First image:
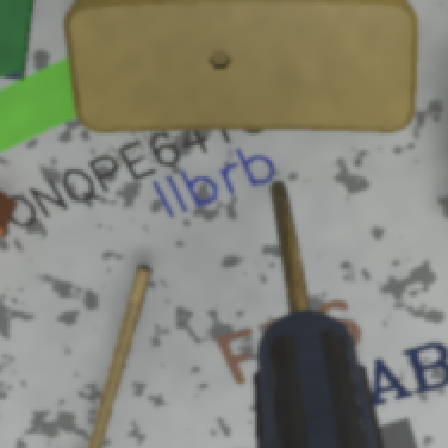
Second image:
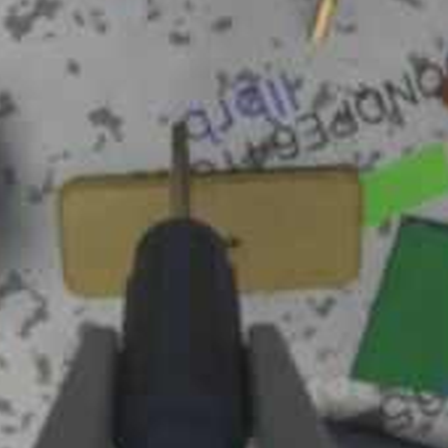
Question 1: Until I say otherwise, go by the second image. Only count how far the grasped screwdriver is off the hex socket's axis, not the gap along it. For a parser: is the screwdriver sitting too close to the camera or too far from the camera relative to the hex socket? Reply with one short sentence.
It is too close to the camera.
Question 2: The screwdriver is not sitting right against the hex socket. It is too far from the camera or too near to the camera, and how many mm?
Too near to the camera, by 32 mm.
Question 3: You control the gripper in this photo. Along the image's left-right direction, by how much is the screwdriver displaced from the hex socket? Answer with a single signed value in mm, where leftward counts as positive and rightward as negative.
+10 mm
